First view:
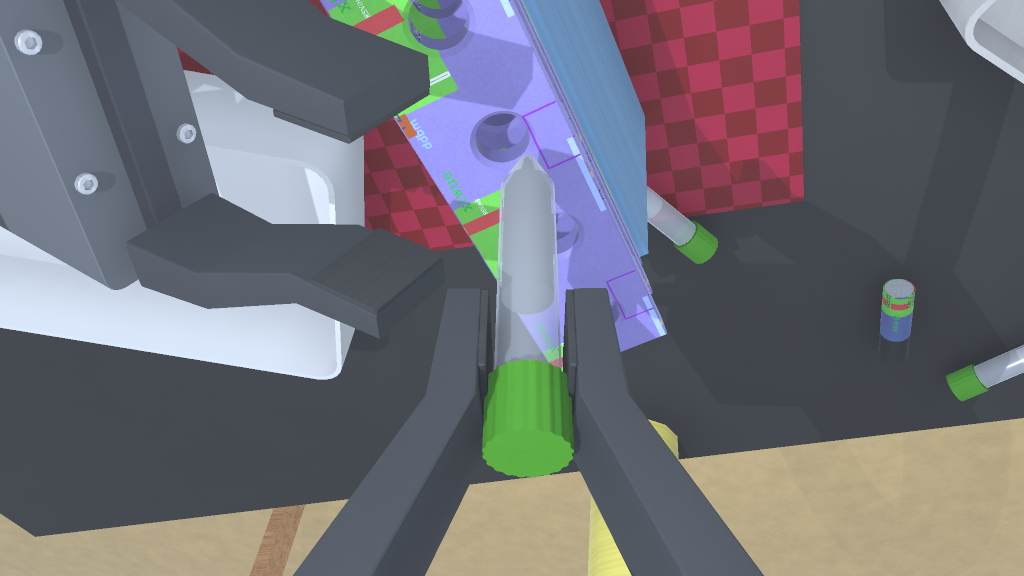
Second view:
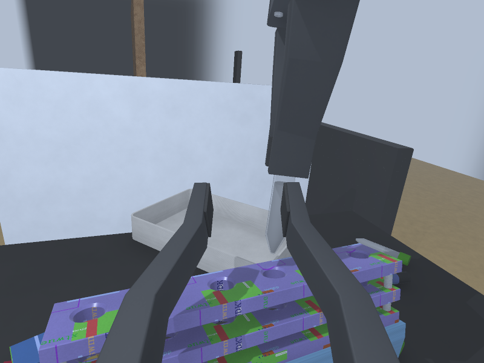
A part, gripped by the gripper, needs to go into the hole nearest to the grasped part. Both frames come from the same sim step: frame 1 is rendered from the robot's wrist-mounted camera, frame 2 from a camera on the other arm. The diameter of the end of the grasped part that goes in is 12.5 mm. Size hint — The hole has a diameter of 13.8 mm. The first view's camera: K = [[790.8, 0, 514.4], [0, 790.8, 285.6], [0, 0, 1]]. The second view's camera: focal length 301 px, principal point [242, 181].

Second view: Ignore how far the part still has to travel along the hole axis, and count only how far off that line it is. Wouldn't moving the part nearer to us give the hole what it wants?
Yes
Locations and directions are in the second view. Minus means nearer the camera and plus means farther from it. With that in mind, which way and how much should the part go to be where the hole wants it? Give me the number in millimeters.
-5.0 mm
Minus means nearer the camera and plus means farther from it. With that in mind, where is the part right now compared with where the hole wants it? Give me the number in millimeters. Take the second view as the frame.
+5.0 mm
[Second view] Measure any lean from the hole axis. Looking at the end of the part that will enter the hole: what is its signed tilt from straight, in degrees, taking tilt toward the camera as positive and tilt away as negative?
-5.3°
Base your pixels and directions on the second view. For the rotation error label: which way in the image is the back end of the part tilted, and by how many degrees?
Right, 8.1°
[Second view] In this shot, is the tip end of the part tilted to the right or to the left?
It's tilted to the left.
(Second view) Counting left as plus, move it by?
-0.8 mm
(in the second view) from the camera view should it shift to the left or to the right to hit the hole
to the right
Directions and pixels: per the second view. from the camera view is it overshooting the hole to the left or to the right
to the left
